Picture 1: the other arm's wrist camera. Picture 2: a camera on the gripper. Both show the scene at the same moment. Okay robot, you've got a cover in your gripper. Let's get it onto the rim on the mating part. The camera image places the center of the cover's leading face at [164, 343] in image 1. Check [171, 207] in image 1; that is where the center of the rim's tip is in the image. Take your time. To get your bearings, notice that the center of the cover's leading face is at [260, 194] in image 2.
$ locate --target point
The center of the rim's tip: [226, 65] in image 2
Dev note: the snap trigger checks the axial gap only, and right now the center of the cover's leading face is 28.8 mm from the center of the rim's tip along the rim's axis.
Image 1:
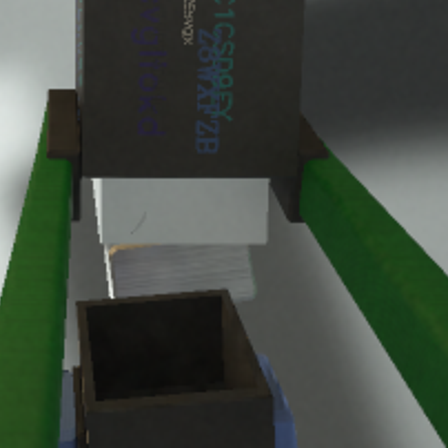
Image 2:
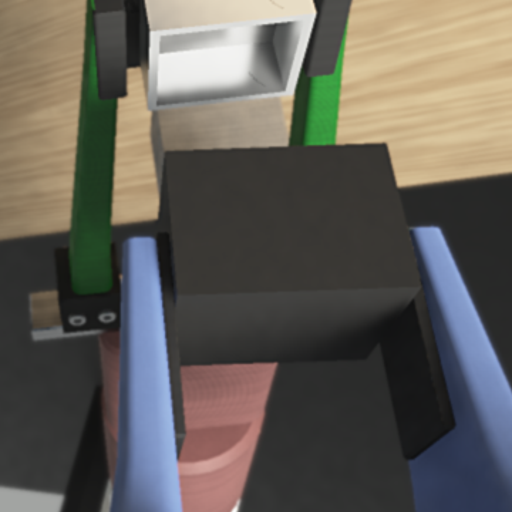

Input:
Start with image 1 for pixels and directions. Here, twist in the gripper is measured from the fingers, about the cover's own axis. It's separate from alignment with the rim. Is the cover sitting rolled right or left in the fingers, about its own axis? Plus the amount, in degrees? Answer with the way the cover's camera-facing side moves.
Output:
0 degrees

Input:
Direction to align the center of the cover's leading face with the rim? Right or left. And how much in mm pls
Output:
1 mm right

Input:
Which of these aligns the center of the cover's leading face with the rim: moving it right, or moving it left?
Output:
right

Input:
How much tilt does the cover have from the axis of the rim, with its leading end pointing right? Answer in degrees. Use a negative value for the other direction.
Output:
-3

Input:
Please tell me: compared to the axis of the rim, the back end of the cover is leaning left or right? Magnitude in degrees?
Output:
3 degrees right

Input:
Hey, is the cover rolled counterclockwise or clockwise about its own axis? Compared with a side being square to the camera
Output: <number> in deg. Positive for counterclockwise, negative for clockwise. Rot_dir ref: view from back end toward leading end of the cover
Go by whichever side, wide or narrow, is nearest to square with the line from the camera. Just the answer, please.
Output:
-10

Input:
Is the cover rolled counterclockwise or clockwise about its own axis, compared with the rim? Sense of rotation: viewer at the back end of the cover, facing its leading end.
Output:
clockwise

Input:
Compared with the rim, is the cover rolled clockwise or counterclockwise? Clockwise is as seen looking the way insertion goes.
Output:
clockwise

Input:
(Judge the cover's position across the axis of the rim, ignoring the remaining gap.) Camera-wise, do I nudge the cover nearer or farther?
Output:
nearer

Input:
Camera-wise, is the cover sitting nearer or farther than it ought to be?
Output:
farther

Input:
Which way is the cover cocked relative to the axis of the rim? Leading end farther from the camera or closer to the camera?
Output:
closer

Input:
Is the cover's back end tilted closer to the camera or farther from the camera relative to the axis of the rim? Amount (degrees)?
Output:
2 degrees farther
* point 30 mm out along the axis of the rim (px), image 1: [168, 358]
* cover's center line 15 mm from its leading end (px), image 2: [272, 276]
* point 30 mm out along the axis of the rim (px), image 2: [257, 208]
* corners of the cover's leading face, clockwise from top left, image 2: [164, 149], [386, 141], [340, 232], [155, 239]
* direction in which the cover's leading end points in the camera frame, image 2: [-0.03, -0.90, 0.45]
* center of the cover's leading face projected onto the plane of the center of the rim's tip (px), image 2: [229, 56]
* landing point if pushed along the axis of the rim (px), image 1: [167, 201]

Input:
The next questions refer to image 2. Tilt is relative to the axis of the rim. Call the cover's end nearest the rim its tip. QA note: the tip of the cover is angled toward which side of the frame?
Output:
Right

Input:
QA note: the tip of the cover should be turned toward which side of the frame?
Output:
Left
